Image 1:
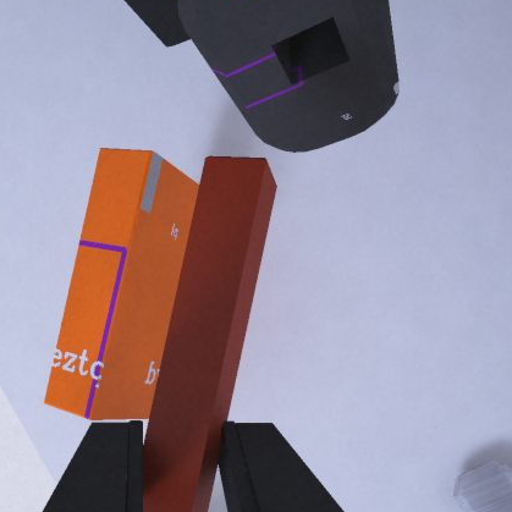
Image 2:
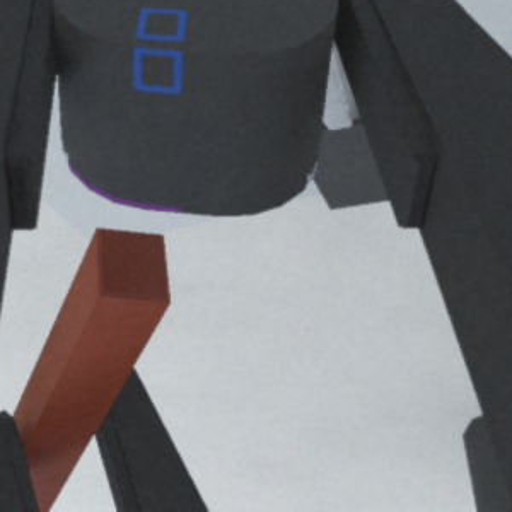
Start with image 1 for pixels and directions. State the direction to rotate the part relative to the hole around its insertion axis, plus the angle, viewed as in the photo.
counterclockwise, 12°
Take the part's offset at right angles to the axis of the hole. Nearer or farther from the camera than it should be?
nearer
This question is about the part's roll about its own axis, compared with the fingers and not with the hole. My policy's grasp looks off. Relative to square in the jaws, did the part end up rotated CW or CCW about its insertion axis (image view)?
CCW
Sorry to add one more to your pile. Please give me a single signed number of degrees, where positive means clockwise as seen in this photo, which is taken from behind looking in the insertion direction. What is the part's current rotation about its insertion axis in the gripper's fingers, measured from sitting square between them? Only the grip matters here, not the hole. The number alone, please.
-22
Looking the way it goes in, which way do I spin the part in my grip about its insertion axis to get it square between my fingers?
Clockwise
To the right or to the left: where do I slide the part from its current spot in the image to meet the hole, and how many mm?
To the right, 9.4 mm
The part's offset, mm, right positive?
-9.4 mm
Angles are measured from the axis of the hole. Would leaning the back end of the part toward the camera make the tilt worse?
No
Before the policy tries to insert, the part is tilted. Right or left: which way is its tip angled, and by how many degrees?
Right, 15 degrees
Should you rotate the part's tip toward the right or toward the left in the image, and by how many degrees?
Toward the left, 15°
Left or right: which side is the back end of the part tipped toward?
Left
